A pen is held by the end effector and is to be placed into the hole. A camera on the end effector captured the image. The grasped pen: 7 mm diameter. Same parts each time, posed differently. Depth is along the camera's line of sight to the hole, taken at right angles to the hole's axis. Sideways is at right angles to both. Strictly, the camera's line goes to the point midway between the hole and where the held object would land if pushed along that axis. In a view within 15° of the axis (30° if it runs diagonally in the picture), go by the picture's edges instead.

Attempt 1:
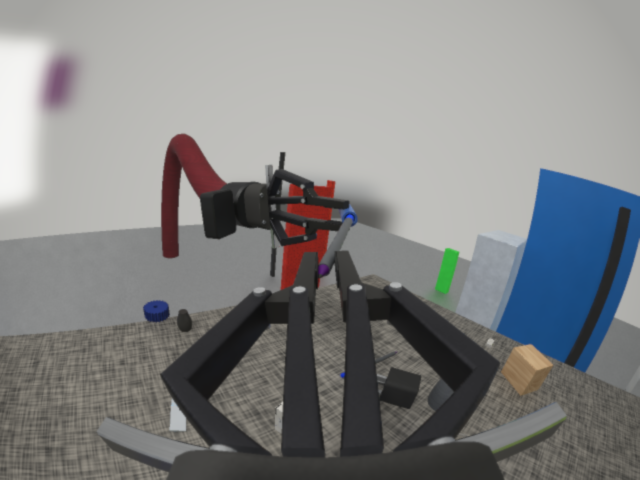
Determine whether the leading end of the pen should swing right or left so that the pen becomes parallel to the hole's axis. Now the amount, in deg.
12° left

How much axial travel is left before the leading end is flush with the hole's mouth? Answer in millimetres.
Can't tell exactly when looking along the axis: about 0 to 7 mm. A look from the side would help.

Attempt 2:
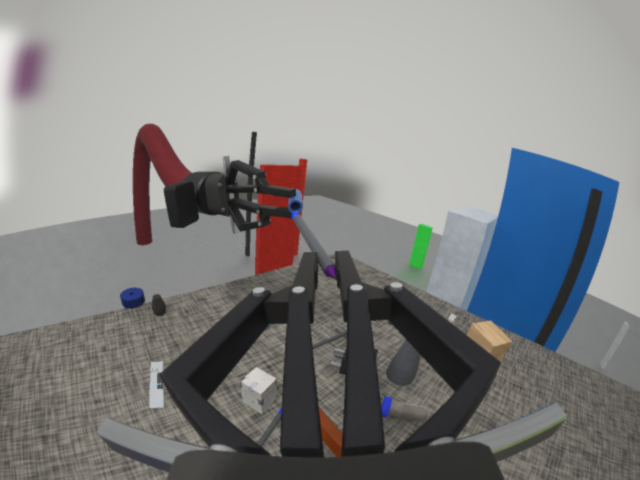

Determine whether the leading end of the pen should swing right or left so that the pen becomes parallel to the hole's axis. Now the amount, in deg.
9° right

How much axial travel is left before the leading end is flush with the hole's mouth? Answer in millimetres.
Can't tell exactly when looking along the axis: about 4 to 32 mm. A look from the side would help.

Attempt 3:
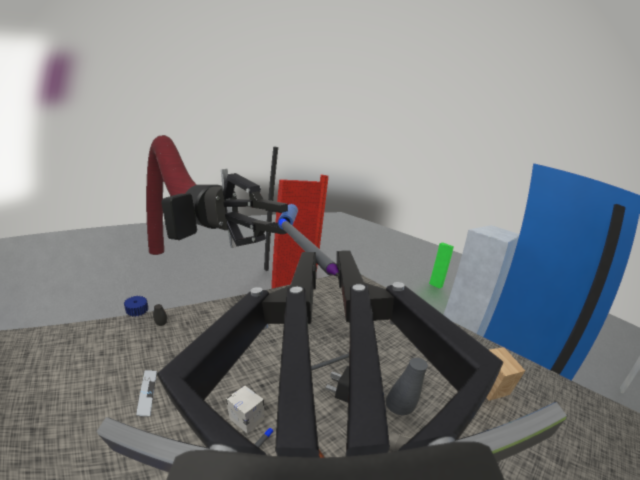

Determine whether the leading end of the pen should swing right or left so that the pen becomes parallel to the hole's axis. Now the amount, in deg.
17° right

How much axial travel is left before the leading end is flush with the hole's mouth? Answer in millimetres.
Can't tell exactly from this far: about 0 to 17 mm. A closer look would settle it.

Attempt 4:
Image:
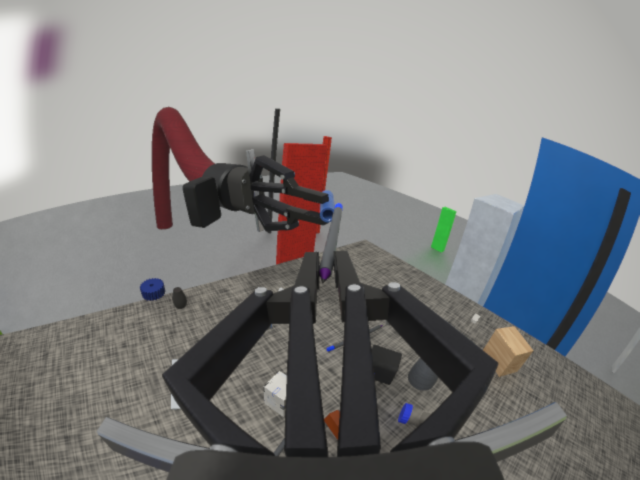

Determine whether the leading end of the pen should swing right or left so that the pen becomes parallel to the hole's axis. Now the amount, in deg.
7° left
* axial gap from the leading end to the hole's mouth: 0.8 mm

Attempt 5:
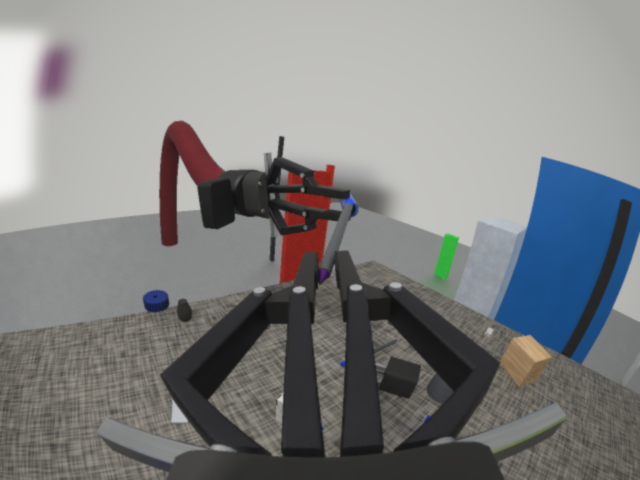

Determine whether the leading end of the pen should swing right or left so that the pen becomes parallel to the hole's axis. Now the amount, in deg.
12° left

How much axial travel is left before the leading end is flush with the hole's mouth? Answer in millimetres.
Can't tell exactly from this far: about 0 to 4 mm. A closer look would settle it.

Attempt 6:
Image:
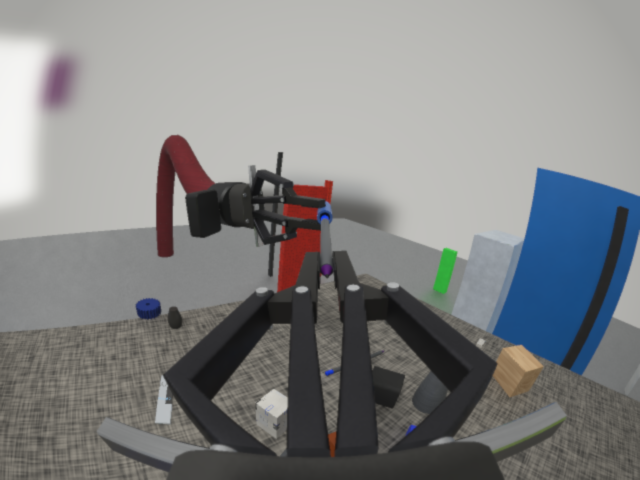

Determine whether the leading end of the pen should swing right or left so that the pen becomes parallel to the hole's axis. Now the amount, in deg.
0°

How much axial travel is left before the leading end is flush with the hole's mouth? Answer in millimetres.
Can't tell exactly when looking along the axis: about 0 to 9 mm. A look from the side would help.

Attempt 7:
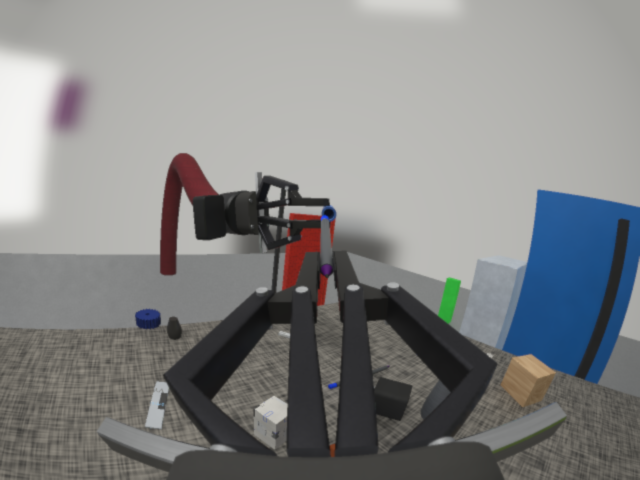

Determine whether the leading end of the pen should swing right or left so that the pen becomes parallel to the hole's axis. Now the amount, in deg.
1° right

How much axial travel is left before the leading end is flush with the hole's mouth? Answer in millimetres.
Can't tell exactly when looking along the axis: about 0 to 16 mm. A look from the side would help.

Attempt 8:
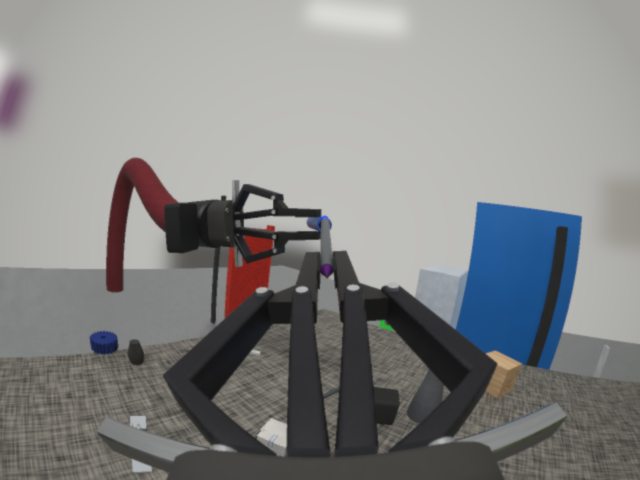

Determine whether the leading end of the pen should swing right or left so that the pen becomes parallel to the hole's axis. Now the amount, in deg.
13° left

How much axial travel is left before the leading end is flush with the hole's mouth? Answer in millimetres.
Can't tell exactly when looking along the axis: about 0 to 10 mm. A look from the side would help.
